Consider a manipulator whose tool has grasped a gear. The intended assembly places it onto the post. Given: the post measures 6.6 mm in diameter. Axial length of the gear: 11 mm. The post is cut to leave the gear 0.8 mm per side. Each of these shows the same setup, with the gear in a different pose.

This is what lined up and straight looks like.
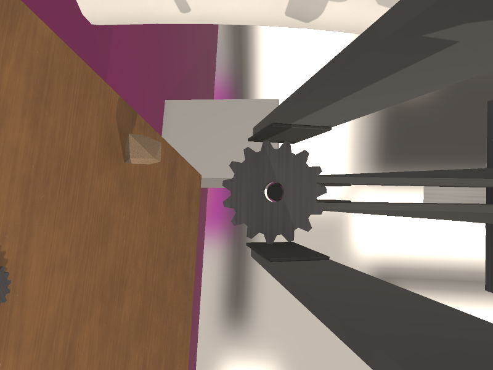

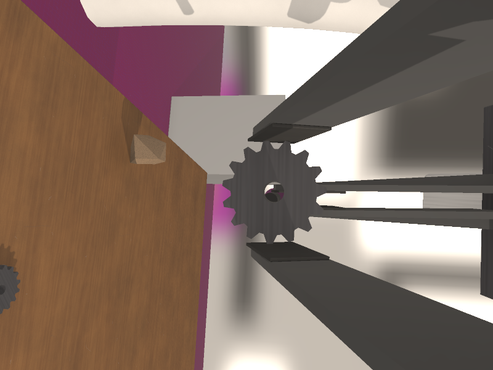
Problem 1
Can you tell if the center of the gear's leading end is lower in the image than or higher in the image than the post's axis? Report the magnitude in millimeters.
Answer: 3.7 mm higher

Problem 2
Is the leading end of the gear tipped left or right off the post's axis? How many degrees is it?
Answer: 1.2° left
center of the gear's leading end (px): (274, 192)

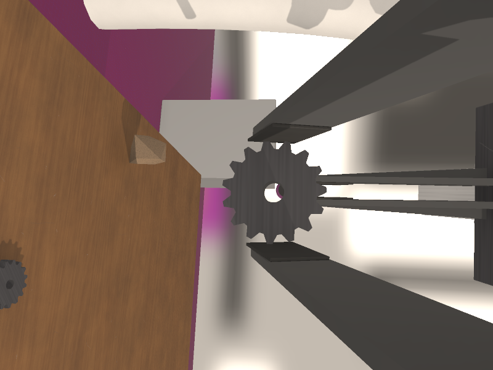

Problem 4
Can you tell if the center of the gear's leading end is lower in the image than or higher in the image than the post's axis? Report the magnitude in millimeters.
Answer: 1.6 mm lower

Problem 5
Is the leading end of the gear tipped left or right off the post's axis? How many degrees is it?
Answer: 0.2° right
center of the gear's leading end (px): (274, 193)

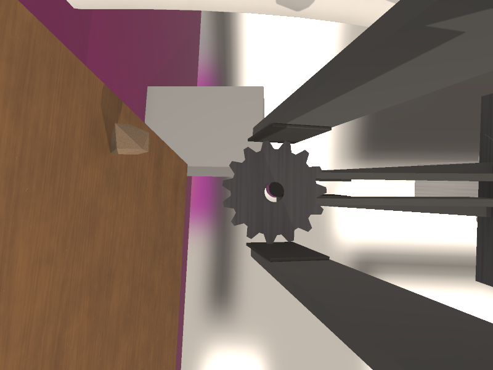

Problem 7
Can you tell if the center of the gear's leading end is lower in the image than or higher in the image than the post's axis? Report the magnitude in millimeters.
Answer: 1.4 mm lower

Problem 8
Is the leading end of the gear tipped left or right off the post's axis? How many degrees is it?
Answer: 2.7° right
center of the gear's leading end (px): (274, 192)

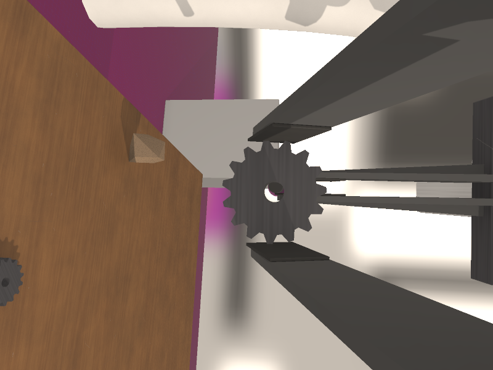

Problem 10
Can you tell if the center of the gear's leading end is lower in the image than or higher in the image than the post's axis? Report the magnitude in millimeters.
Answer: 2.9 mm lower

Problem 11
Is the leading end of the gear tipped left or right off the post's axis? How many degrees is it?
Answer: 0.2° left
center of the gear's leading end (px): (274, 192)

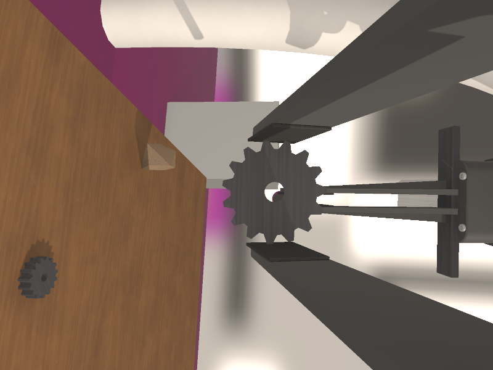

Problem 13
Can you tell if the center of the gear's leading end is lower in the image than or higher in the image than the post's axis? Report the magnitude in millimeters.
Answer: 4.4 mm higher

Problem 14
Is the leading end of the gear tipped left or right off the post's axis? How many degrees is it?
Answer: 0.0°
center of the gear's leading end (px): (274, 192)

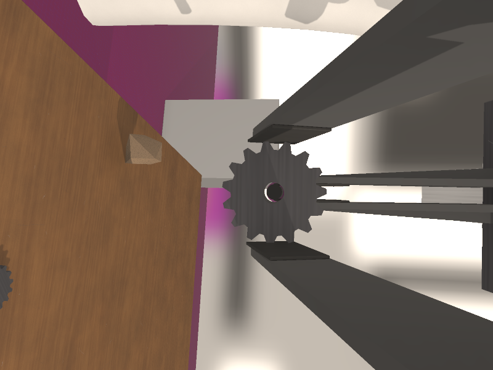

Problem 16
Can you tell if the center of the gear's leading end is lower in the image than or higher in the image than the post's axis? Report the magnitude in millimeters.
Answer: 0.0 mm

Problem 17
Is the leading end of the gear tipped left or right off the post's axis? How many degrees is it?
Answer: 0.2° left
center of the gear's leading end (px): (274, 191)

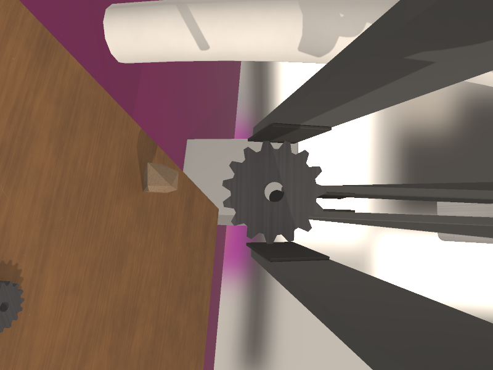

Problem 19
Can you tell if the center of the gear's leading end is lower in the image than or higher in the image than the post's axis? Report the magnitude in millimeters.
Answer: 1.9 mm higher

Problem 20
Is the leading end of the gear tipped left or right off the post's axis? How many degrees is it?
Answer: 3.1° left
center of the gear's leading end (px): (274, 192)
